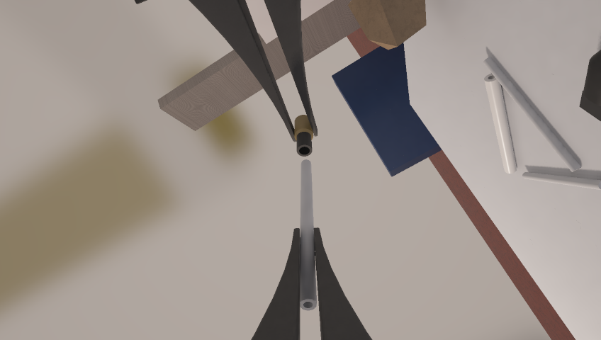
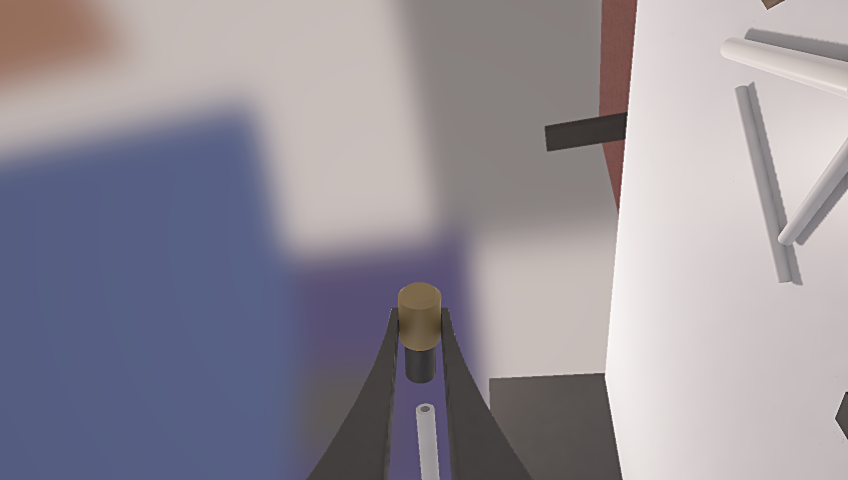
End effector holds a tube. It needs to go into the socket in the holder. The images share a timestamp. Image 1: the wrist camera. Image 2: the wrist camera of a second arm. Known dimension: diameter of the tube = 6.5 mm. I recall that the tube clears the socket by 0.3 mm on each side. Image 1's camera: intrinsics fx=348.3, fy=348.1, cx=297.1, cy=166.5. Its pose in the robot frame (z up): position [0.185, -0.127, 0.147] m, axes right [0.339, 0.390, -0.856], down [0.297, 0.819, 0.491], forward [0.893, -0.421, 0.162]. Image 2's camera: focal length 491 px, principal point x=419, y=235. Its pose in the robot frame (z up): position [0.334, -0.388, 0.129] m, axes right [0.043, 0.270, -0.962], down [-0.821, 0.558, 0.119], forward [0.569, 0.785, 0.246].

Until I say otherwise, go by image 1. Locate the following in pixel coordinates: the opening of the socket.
x=304, y=150
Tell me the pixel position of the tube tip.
x=306, y=164
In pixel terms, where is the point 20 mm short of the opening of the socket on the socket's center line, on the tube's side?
x=305, y=171
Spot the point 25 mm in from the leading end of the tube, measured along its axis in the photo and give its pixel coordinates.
x=306, y=185
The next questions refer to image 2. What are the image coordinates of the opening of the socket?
x=420, y=372
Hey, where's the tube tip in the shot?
x=425, y=409
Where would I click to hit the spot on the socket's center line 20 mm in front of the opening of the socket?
x=421, y=413
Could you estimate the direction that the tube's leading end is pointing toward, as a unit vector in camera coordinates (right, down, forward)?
[-0.07, -0.96, -0.26]
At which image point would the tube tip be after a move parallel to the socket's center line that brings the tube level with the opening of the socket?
x=424, y=376
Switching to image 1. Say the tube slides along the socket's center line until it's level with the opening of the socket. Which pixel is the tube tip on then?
x=305, y=147
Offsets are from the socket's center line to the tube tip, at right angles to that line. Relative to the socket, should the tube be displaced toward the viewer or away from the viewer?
Away from the viewer
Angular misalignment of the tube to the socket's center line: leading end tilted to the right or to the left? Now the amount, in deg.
Right, 0.8 degrees
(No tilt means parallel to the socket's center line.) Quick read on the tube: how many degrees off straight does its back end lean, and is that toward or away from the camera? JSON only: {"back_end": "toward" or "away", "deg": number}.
{"back_end": "toward", "deg": 14.6}
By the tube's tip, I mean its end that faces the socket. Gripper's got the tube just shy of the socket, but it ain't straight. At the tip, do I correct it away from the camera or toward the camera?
Toward
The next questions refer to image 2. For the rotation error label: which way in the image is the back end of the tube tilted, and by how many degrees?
Right, 3.4°
